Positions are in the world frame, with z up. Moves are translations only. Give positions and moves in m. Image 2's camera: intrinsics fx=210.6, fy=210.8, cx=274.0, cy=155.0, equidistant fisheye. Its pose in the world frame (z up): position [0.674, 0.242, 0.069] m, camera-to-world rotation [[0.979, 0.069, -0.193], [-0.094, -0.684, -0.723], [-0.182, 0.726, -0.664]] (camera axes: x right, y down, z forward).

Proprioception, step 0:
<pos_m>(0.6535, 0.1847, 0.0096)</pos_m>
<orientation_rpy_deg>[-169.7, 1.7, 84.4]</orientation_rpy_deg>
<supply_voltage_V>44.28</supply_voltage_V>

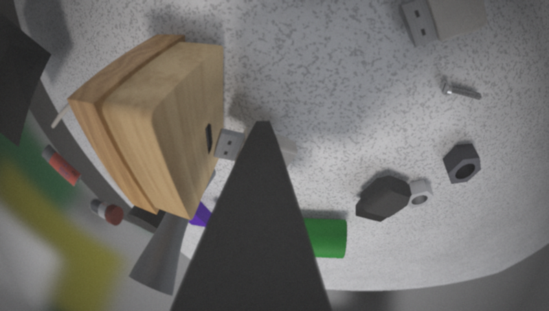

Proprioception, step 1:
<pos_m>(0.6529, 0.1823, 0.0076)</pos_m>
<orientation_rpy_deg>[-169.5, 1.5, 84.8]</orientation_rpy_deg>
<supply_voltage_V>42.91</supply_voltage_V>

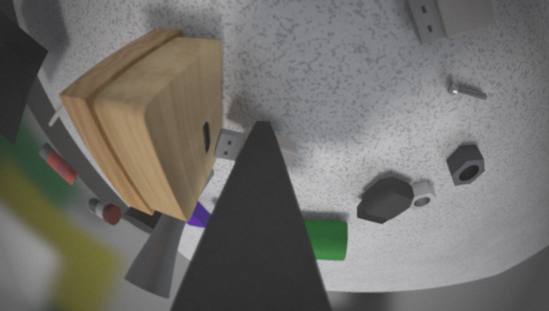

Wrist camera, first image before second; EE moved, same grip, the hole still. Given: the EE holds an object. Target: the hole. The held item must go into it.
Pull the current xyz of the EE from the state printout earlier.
(0.6529, 0.1823, 0.0076)
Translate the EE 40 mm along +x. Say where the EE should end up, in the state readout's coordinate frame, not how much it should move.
(0.6929, 0.1823, 0.0076)
